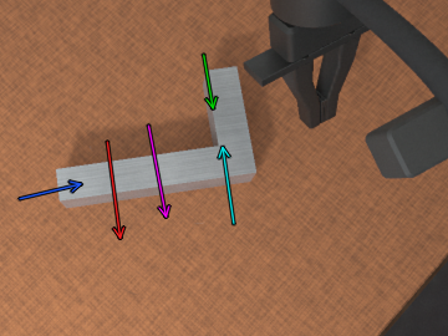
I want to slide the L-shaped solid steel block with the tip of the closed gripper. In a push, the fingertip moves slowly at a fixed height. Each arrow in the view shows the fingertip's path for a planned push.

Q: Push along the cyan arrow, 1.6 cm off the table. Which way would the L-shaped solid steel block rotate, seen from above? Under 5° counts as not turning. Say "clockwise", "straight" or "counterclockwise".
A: counterclockwise
